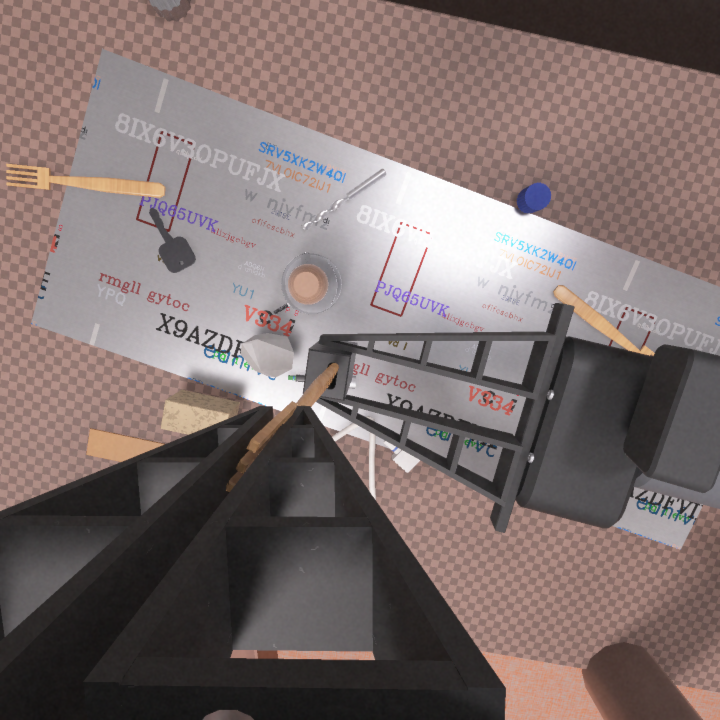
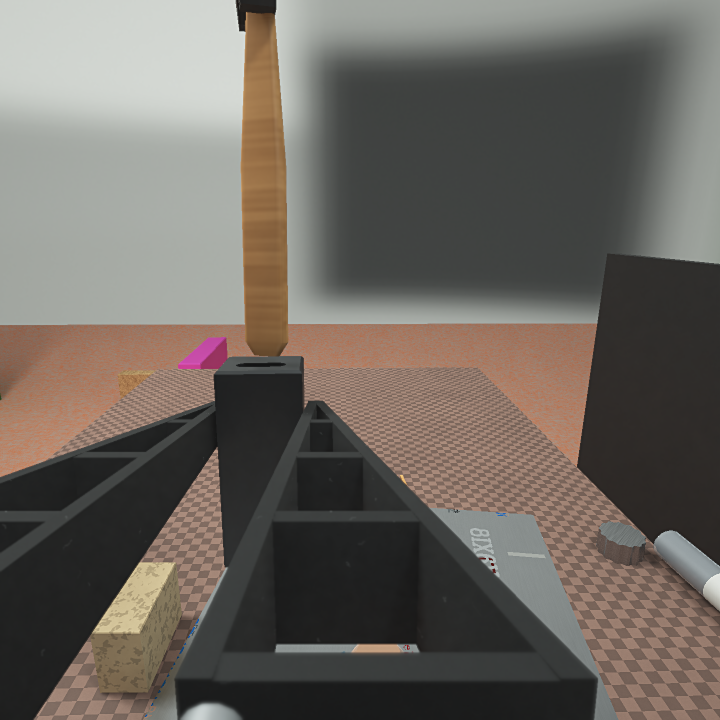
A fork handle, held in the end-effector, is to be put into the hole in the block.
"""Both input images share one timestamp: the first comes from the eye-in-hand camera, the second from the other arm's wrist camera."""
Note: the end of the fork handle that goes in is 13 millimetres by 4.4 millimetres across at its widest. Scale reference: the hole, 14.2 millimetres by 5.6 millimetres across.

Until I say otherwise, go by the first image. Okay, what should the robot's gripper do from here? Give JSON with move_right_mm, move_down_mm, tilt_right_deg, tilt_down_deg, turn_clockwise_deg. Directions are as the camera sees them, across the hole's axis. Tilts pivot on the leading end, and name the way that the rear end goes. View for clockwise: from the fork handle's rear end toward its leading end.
{"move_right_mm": -0.3, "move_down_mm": 1.7, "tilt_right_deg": 2, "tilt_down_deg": 1, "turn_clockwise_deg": -20}

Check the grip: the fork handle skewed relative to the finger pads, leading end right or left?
right

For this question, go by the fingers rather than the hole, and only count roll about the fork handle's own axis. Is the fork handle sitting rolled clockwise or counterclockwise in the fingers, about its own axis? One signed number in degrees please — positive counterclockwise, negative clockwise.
-30
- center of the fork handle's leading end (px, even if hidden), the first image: [331, 373]
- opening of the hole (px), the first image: [331, 376]
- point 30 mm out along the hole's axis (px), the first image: [324, 388]
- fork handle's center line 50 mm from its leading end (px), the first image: [313, 393]
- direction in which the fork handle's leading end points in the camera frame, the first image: [0.10, -0.13, 0.99]
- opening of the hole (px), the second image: [261, 364]
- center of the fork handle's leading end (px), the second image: [266, 355]
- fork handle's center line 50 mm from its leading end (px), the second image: [263, 172]
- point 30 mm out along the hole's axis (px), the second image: [257, 258]
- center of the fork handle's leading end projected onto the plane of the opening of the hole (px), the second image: [267, 364]
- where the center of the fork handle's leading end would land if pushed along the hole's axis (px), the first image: [332, 372]
